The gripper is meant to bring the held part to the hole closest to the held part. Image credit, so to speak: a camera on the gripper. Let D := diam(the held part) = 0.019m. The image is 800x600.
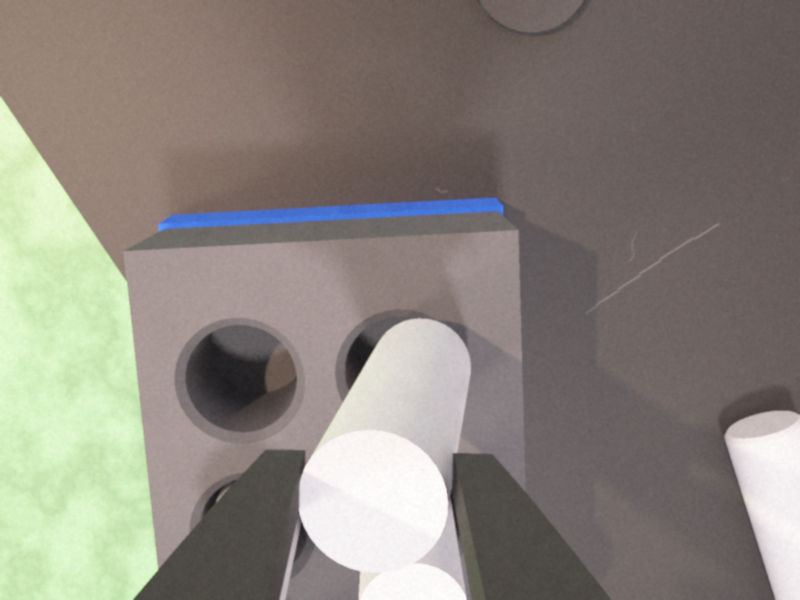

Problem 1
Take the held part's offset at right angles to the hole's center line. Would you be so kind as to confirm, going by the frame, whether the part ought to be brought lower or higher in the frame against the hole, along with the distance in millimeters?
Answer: Lower, 4 mm
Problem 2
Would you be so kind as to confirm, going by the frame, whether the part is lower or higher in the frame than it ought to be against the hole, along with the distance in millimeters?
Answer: Higher, 4 mm
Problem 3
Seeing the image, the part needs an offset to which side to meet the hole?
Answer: The left
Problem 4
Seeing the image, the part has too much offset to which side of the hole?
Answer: The right
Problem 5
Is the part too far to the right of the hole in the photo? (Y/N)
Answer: Y
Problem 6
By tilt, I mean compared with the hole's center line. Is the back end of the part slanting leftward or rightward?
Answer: It slants leftward.
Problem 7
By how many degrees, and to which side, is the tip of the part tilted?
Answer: 7° to the right
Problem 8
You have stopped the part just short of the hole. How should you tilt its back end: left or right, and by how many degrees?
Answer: Right, 7°
